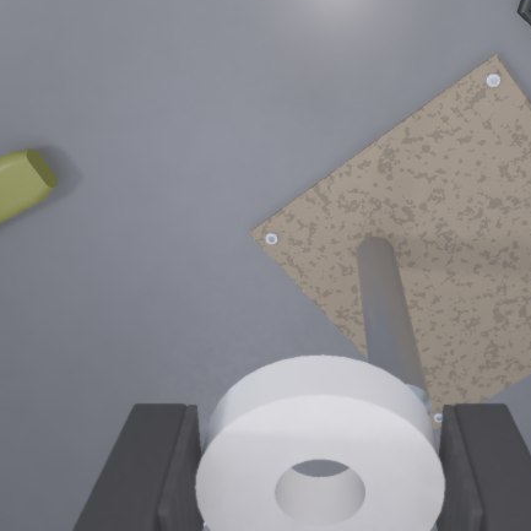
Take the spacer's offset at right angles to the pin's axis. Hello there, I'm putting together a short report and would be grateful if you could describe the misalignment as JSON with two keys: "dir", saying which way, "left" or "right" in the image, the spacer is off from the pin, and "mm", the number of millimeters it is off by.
{"dir": "left", "mm": 16}
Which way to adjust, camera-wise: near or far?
Far.
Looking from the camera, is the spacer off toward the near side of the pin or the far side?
Near side
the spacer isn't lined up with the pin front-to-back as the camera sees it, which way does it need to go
back, away from the camera
